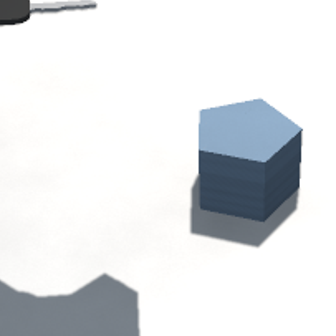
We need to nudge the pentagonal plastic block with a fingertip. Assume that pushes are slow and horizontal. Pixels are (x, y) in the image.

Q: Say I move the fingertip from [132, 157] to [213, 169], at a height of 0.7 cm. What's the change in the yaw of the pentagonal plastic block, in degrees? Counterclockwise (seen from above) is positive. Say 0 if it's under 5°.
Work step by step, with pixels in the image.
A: In the image, it goes mostly right.
The center of mass is at [245, 159]. Projected to the push's height, it's at [244, 173].
The push's line passes through the center of mass.
Pushing right, through the center of mass, slides it with almost no turn.
Answer: 0
